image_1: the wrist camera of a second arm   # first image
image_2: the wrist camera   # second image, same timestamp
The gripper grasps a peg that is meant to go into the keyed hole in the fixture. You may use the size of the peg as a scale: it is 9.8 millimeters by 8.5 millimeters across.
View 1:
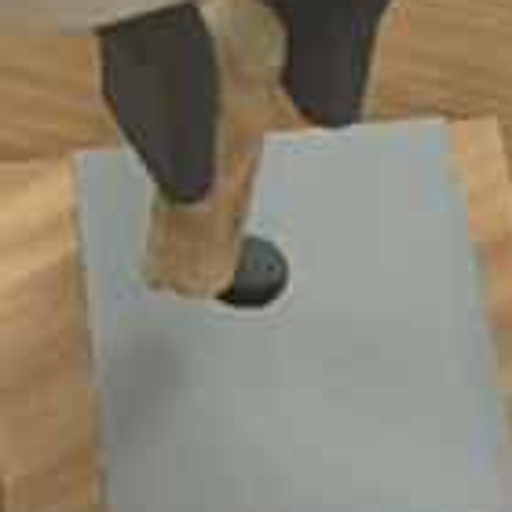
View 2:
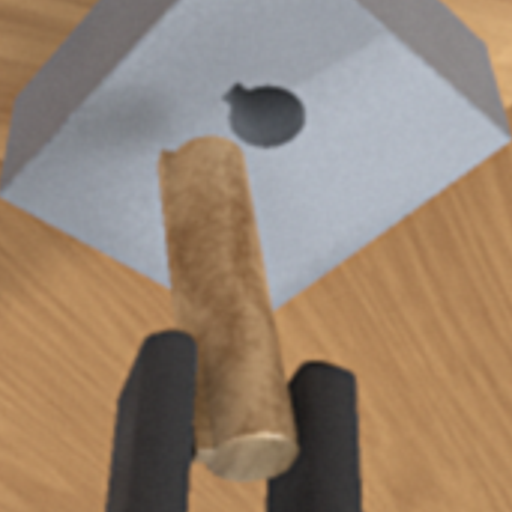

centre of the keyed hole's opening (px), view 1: (246, 271)
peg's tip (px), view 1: (194, 264)
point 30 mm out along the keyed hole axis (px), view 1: (256, 123)
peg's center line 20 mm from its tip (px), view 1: (215, 154)
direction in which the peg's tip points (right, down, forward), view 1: [-0.15, 0.53, 0.84]
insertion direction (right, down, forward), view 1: [-0.06, 0.48, 0.88]
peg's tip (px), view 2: (207, 163)
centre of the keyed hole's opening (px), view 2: (267, 117)
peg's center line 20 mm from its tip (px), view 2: (228, 301)
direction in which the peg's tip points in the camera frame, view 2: [-0.15, -0.82, 0.55]
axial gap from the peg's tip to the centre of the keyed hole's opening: 9.7 mm
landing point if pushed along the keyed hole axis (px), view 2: (207, 108)
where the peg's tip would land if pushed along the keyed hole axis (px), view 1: (193, 306)

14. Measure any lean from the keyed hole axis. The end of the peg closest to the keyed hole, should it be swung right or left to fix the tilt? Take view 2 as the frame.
It should be swung right.

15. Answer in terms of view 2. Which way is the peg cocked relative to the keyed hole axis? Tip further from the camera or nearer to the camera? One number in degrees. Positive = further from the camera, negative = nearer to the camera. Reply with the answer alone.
-2

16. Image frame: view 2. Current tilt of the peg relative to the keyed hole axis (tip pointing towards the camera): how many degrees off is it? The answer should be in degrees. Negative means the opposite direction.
2

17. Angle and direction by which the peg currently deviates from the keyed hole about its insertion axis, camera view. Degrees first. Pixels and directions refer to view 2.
23° counterclockwise

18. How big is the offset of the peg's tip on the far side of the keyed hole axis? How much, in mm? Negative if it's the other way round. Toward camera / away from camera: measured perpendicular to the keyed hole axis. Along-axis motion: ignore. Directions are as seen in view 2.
-1.5

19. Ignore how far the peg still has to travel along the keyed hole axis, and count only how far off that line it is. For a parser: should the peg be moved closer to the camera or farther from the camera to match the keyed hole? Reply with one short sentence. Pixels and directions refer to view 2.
It should be moved farther from the camera.

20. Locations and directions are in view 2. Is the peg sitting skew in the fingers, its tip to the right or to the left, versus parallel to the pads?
left

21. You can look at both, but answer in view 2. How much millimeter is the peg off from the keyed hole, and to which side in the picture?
7.0 mm to the left

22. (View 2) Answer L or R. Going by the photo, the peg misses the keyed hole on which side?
L

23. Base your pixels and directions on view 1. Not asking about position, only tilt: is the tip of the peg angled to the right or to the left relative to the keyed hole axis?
left
